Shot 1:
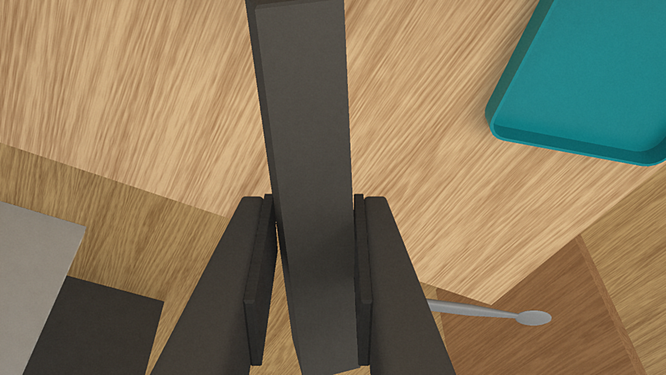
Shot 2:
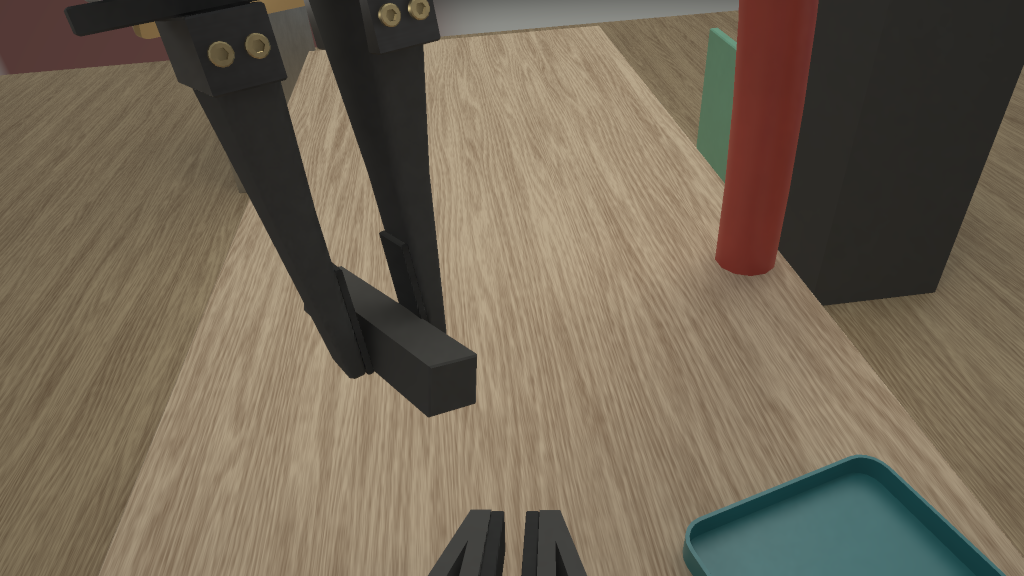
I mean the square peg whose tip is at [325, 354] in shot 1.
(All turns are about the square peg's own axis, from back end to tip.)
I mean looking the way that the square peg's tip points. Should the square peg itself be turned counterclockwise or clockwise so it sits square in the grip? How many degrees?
Clockwise, 15 deg
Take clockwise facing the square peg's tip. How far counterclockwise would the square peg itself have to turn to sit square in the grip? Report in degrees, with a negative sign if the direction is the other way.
15
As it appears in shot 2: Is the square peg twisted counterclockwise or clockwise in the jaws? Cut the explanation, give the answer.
Clockwise
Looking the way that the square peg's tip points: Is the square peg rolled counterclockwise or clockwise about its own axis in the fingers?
Counterclockwise
